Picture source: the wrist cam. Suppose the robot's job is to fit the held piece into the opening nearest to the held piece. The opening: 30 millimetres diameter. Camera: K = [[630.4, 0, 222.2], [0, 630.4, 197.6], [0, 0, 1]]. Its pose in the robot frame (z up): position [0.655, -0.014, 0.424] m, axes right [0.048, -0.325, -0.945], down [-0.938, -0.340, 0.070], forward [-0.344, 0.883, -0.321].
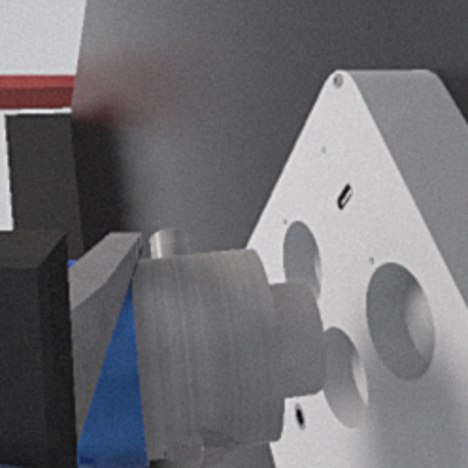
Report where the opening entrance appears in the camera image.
x=397, y=320
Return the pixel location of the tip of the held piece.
x=310, y=336
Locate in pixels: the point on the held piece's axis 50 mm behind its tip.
x=104, y=361
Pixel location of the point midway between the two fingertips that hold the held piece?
x=130, y=343
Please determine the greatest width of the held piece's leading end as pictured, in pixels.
109 px
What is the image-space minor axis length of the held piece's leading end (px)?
26 px
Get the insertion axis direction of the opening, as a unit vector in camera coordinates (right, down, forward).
[0.94, -0.07, 0.32]
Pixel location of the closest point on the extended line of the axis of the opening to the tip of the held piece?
x=313, y=333
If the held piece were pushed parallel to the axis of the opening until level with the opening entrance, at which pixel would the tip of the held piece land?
x=393, y=323
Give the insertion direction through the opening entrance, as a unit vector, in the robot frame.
[0.00, 0.00, -1.00]
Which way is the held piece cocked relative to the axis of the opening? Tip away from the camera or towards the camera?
Towards
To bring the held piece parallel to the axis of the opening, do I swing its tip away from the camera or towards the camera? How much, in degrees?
Away, 11 deg
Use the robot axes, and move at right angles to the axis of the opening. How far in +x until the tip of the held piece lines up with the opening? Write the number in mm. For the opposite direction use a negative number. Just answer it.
1.5
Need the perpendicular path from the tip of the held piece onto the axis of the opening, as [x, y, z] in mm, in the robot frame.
[1.5, -1.3, 0.0]
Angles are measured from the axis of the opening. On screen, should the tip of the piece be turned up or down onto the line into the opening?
up
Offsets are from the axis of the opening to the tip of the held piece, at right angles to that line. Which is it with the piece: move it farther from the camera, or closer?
Move it closer to the camera, 1.9 mm.
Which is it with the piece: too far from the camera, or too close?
Too far from the camera, 1.9 mm.
